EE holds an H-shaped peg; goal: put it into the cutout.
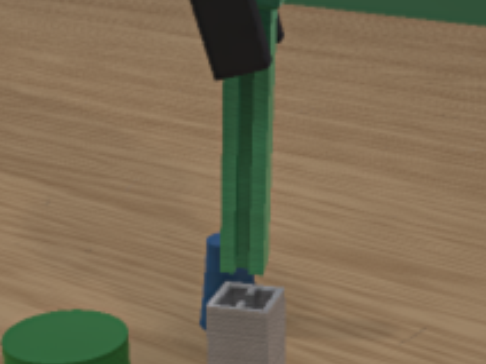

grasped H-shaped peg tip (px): (244, 265)
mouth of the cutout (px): (245, 296)
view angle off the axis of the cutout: 66°
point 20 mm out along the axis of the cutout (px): (244, 220)
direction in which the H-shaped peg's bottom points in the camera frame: [-0.04, 0.92, 0.39]
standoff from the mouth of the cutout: 8.4 mm
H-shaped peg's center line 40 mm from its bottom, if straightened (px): (241, 105)
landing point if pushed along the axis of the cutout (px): (245, 296)

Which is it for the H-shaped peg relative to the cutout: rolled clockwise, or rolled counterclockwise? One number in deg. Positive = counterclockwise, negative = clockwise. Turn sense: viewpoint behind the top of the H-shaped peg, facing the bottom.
9

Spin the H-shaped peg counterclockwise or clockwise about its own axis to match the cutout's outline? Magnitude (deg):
clockwise, 9°

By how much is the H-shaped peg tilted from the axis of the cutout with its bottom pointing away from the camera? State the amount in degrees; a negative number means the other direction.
1

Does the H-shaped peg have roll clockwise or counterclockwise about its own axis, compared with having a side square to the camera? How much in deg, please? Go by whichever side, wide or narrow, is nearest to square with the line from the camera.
clockwise, 8°

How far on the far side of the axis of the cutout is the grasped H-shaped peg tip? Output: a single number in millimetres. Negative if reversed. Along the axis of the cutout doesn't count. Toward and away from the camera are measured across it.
-0.1

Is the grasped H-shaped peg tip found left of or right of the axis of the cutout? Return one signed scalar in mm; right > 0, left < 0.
-0.2
